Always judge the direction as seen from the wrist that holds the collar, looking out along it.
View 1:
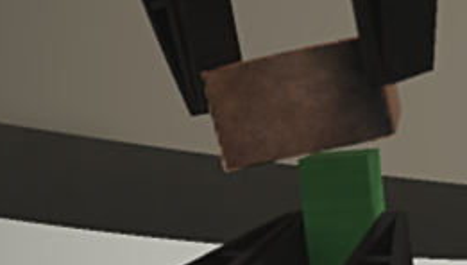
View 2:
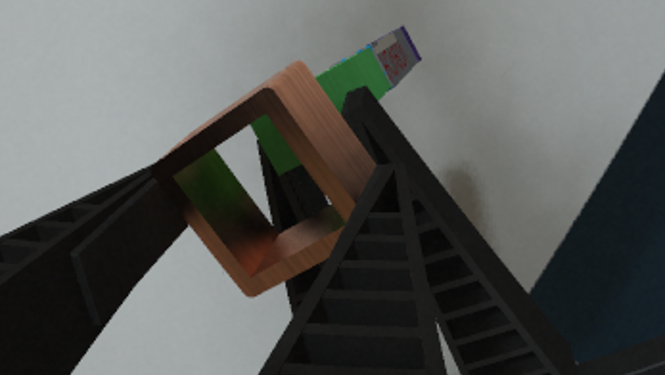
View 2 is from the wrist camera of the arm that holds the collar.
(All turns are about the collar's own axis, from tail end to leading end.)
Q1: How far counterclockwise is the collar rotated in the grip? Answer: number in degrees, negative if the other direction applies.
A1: 30

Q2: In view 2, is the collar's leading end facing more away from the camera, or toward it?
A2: Away
